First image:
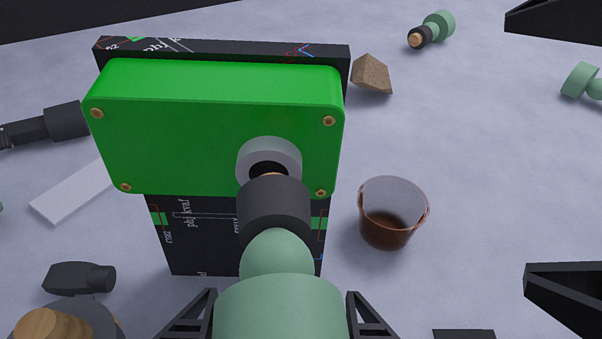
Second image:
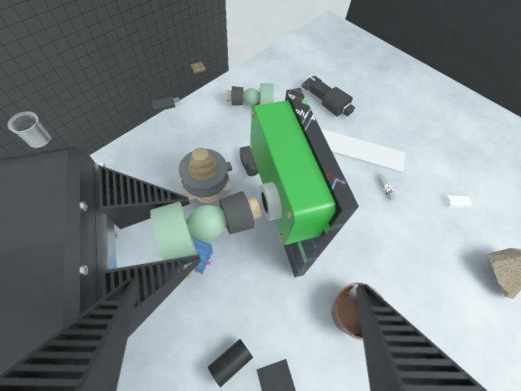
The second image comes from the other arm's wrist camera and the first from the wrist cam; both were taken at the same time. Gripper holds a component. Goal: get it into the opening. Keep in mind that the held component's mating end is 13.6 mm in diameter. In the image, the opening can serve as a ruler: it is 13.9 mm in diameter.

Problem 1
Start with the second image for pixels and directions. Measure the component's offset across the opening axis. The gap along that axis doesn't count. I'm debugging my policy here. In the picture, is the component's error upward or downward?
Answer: Downward
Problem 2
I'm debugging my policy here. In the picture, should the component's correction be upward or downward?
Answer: Upward
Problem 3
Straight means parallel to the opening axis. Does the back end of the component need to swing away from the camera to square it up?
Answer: Yes
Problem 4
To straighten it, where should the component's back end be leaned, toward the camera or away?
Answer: It should be leaned away from the camera.
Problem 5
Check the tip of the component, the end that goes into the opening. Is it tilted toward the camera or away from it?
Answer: Away from it
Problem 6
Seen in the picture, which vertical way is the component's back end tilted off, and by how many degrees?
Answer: Down, 5°
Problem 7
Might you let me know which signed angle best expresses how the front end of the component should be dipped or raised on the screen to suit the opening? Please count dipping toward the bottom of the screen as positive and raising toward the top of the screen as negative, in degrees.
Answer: +5°
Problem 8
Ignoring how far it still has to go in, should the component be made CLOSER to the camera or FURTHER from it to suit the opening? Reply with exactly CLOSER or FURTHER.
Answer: FURTHER
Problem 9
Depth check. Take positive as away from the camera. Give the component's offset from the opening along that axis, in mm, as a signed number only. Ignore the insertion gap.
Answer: -1
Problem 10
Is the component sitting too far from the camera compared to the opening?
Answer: No
